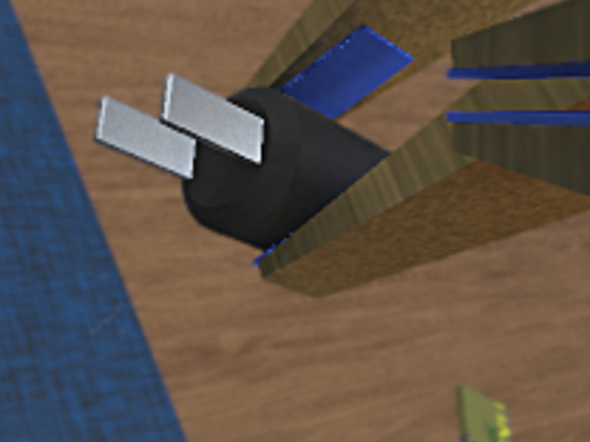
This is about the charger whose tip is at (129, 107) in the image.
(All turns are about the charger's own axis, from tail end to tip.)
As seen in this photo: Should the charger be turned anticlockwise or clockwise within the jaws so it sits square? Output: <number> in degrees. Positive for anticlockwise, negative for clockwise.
24

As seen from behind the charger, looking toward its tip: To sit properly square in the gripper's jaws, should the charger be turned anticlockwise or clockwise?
clockwise

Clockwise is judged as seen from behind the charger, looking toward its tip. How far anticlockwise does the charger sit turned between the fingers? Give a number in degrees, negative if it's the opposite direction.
24

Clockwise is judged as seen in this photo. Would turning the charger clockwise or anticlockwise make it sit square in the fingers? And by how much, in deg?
anticlockwise, 24 deg
